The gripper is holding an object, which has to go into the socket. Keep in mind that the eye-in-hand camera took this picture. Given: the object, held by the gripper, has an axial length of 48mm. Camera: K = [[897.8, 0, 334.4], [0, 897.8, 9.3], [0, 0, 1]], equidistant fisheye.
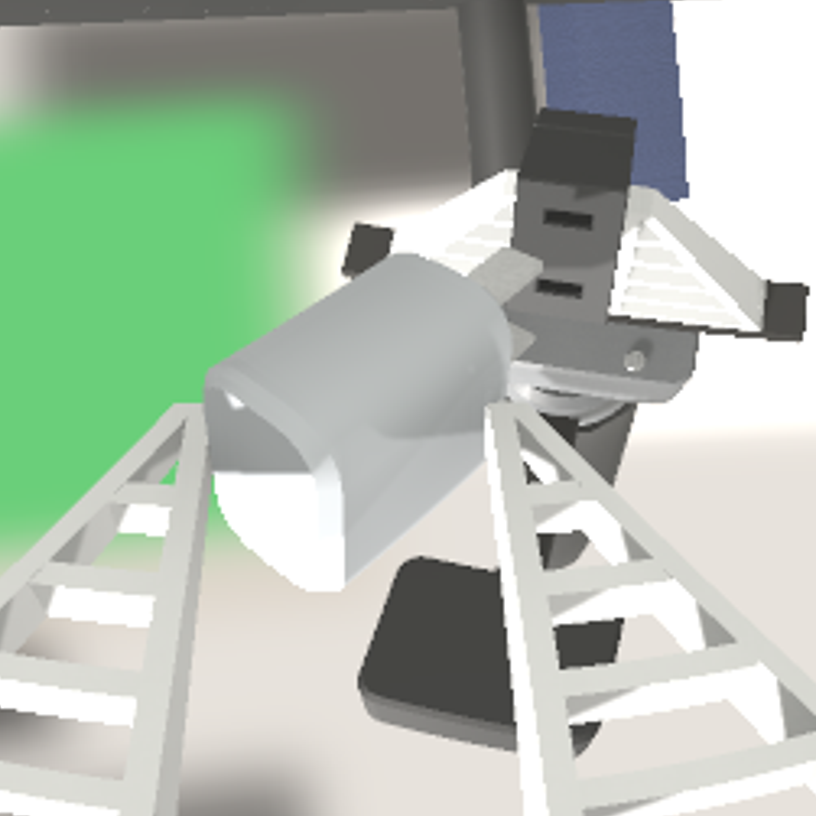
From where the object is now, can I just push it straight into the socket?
Not yet. Tilt the object's back end 24° to the right and 4° toward the viewer, pivoting on its tip. Shift the object 4.5 mm to the right and 0.7 mm away from the viewer. Then push it straight in.
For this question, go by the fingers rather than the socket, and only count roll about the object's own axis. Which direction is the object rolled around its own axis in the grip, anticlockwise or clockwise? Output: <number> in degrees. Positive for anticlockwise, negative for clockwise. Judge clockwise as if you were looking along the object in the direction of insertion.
+1
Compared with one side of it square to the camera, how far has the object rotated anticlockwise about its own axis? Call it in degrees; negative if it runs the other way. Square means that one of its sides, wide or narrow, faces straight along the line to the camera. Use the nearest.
+34
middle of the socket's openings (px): (563, 254)
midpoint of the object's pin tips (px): (521, 293)
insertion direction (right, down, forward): [0.35, -0.30, 0.89]
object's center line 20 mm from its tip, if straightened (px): (491, 387)
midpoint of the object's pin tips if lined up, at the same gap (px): (551, 305)
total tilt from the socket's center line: 24°
